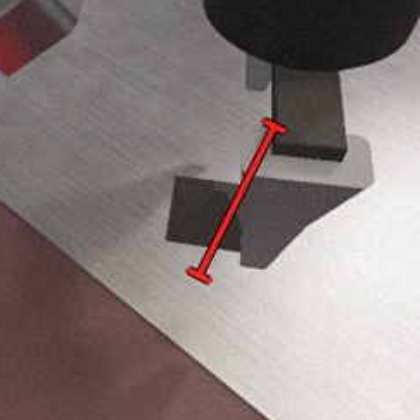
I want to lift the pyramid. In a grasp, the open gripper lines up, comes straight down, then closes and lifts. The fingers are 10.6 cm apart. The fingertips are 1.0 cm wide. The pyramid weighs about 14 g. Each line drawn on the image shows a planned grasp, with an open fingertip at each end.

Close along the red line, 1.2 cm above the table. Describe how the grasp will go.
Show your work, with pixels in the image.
Open fingertips: (199, 275) and (274, 126)
Way in: clear.
The fingers overlap it by 1.0 cm from their tips.
They meet a corner or a slope.
That's too steep for friction to hold.
Answer: It slips out of the fingers as they lift.
